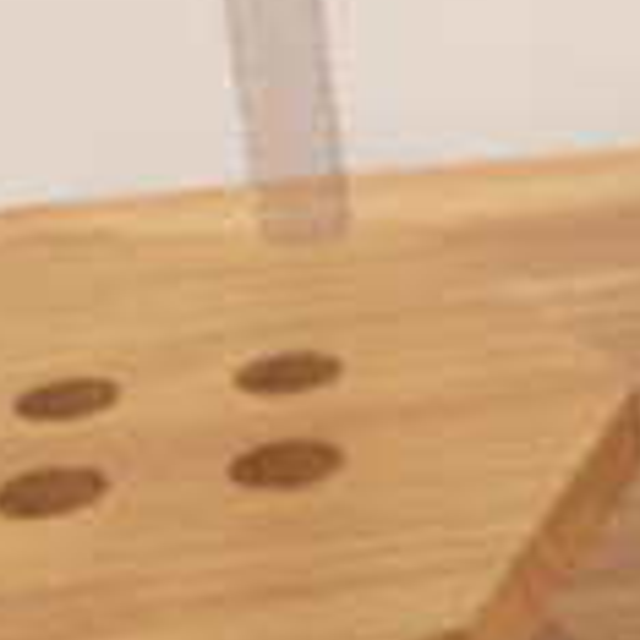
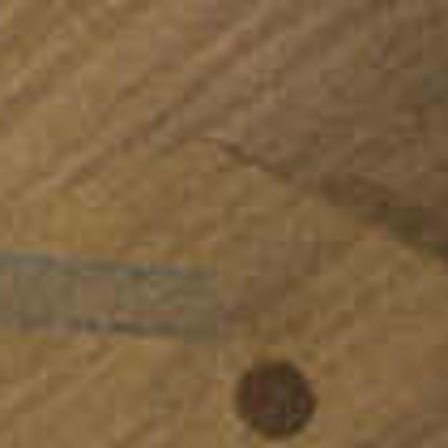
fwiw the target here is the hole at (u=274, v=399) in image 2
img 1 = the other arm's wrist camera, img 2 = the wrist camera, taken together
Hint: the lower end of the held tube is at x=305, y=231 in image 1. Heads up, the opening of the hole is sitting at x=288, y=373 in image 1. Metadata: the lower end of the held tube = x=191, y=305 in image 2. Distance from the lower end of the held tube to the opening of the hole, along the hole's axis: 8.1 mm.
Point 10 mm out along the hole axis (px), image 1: x=272, y=256
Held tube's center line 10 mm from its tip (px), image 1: x=289, y=117
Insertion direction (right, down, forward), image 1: [0.09, 0.93, 0.36]
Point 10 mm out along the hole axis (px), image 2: x=223, y=393
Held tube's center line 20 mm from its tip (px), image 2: x=88, y=296
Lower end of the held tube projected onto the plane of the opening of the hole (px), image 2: x=232, y=311
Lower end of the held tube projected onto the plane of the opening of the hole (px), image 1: x=317, y=322

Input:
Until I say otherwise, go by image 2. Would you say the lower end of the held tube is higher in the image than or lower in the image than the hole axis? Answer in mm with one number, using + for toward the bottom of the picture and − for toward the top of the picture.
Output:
-9.1

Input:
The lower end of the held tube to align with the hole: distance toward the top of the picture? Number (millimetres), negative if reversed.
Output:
-9.1

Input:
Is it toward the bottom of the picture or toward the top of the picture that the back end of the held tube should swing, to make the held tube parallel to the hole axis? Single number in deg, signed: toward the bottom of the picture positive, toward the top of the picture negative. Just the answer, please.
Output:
-2

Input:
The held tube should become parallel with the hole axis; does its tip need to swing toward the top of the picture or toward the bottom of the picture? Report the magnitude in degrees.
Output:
Down, 2°

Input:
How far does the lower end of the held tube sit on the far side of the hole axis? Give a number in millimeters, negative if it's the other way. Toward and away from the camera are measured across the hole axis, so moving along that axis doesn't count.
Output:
5.4

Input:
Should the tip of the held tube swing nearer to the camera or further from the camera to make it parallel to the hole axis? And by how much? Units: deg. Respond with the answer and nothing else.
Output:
Nearer, 2°

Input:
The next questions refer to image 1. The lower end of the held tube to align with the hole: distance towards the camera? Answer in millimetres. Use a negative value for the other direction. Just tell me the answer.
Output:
10.1

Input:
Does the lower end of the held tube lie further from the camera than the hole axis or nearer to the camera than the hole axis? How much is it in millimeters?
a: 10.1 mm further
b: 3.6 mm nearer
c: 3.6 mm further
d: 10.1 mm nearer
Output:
a
